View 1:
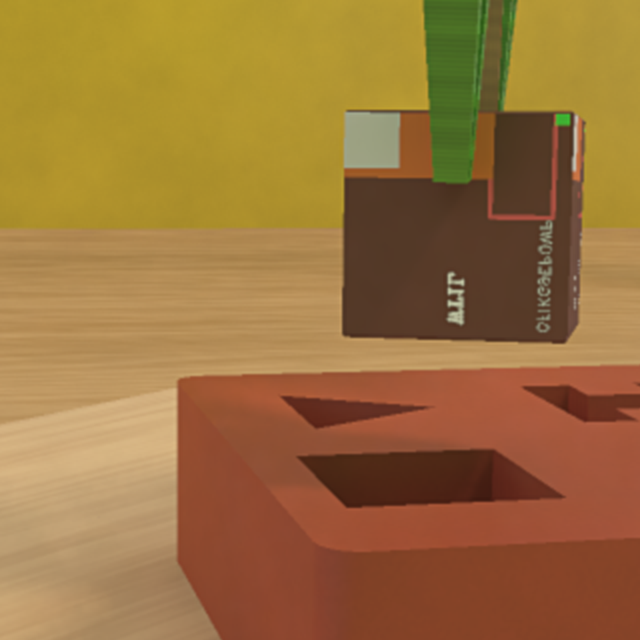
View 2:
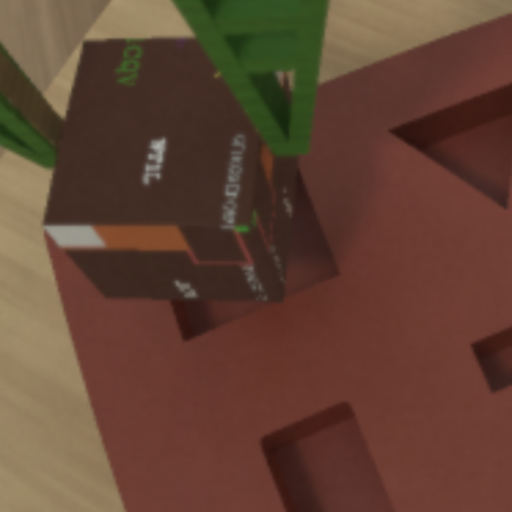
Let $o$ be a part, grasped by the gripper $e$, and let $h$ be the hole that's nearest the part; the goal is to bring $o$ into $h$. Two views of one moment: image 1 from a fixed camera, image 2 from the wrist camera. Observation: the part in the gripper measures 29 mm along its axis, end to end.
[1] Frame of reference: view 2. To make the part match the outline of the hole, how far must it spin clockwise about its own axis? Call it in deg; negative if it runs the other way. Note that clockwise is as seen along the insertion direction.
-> -25

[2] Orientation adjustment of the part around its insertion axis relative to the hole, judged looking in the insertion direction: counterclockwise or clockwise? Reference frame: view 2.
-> counterclockwise

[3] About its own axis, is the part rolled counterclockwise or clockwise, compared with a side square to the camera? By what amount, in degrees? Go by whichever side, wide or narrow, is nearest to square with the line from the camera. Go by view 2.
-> clockwise, 32°
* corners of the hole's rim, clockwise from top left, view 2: [138, 199], [286, 135], [340, 274], [183, 342]
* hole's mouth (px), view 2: [234, 235]

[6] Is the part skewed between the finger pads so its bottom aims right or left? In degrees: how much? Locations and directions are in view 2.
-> left, 7°
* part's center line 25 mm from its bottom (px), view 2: [167, 140]
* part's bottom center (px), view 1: [465, 331]
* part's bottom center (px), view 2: [204, 214]
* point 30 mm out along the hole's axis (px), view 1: [432, 262]

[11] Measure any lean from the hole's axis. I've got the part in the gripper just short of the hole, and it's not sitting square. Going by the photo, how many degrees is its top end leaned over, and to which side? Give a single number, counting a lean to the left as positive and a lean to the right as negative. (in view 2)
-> -4°
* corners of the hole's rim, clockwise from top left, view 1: [295, 455], [493, 448], [567, 498], [346, 508]
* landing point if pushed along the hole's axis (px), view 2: [236, 260]
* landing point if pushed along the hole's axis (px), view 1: [460, 477]
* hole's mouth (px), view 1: [425, 476]
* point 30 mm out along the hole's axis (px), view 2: [186, 162]

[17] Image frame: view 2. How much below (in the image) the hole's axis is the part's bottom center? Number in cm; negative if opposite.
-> 0.5

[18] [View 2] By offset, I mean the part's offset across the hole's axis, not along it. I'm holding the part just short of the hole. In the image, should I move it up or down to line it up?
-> up

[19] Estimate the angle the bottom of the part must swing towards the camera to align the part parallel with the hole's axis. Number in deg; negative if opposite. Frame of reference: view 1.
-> -4

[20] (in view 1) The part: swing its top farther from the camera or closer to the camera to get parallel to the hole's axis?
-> closer
